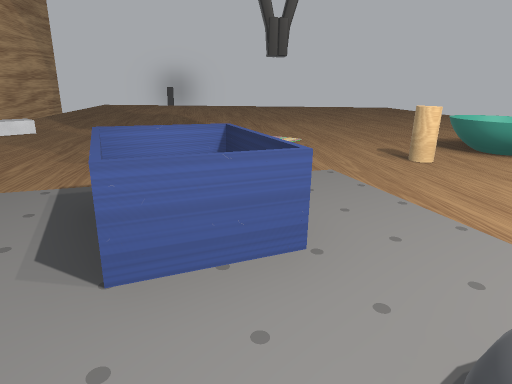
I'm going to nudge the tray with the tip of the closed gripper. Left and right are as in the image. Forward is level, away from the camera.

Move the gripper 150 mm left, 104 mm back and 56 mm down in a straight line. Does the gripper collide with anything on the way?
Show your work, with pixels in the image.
Path of the gripper's tip: (276, 56) to (48, 131)
Height above the table: 102 mm to 46 mm
Nothing is in the way.
Answer: No
